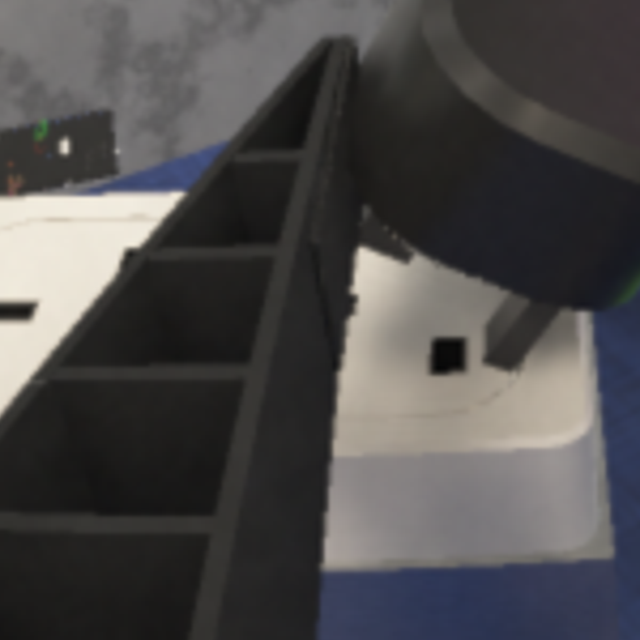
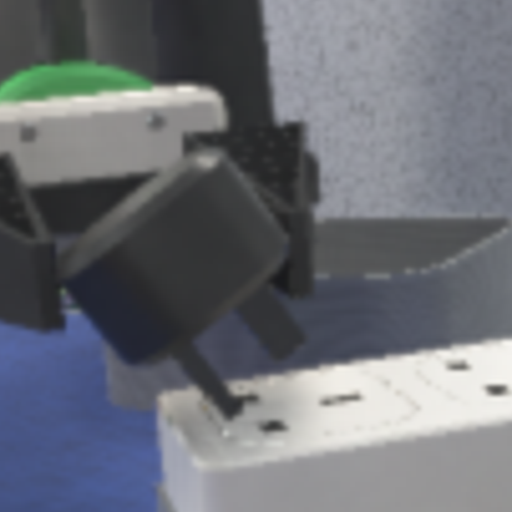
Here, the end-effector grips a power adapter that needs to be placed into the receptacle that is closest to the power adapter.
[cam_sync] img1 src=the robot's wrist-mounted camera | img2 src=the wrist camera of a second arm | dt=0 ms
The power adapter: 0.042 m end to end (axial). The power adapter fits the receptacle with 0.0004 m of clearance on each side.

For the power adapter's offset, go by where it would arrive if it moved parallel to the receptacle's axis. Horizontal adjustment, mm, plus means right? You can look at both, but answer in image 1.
-7.6 mm
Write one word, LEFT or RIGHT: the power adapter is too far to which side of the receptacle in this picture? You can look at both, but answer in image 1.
RIGHT
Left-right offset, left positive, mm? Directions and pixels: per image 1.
-7.6 mm
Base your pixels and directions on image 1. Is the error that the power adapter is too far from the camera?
No
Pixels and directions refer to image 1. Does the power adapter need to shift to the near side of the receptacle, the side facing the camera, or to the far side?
far
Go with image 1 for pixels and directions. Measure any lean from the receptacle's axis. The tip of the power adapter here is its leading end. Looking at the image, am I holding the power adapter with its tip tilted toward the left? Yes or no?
Yes
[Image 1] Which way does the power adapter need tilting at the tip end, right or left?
Right
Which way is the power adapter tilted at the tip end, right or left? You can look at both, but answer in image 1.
Left
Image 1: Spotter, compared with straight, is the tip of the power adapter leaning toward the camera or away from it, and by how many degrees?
Away from the camera, 11°
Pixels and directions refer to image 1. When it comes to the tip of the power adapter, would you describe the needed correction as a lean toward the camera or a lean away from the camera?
Toward
